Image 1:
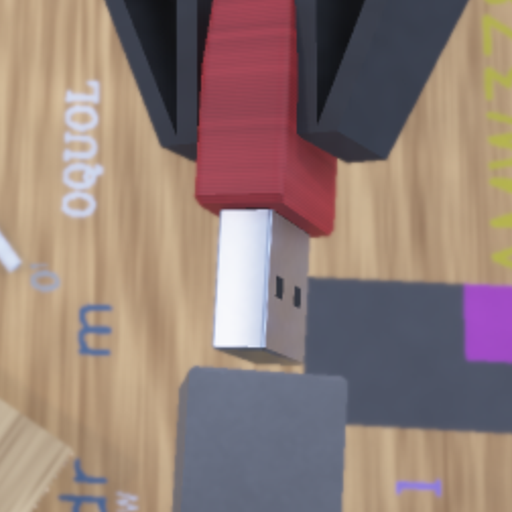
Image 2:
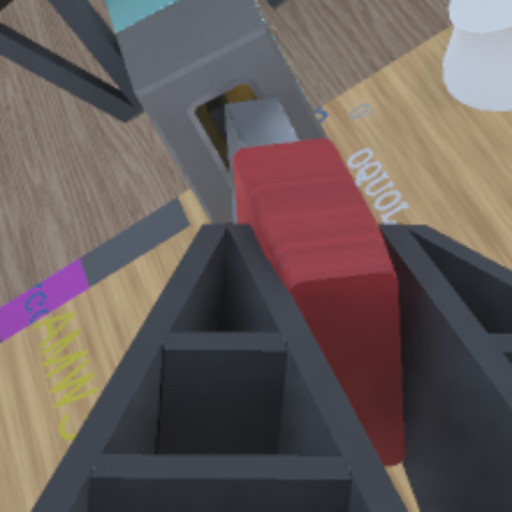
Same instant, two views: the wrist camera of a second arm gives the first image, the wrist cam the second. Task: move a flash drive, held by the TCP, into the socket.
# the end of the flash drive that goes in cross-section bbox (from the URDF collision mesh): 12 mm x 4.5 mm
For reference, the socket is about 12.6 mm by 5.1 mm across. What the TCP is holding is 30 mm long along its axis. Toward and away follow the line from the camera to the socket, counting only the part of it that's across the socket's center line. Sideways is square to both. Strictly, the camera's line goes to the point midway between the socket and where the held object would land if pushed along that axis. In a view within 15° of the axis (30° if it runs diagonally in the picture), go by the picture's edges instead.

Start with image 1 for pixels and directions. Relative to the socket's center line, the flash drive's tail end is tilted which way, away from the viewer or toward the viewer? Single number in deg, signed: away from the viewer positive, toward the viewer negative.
0

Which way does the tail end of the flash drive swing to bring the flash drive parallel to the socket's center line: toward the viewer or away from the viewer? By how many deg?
0°

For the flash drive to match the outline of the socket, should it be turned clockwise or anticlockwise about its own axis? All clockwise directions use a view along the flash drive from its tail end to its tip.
Anticlockwise

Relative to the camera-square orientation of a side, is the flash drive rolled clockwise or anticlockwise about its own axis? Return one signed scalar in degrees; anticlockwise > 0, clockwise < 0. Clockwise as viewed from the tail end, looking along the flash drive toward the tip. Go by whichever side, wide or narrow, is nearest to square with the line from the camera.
-17

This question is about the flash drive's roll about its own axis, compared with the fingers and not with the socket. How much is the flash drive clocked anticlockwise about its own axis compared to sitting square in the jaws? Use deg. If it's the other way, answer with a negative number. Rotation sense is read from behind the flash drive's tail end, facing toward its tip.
8
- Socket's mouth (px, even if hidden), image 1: [256, 380]
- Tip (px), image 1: [259, 357]
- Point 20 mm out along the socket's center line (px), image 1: [268, 153]
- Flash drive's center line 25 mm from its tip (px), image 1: [274, 76]
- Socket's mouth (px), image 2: [252, 152]
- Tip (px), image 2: [255, 163]
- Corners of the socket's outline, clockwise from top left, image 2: [191, 108], [247, 80], [312, 196], [258, 222]
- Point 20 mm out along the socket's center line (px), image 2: [308, 280]
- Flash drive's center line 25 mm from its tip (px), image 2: [330, 333]
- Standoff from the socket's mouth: 2 mm
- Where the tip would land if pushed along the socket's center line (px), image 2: [251, 152]
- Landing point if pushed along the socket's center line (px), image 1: [257, 380]
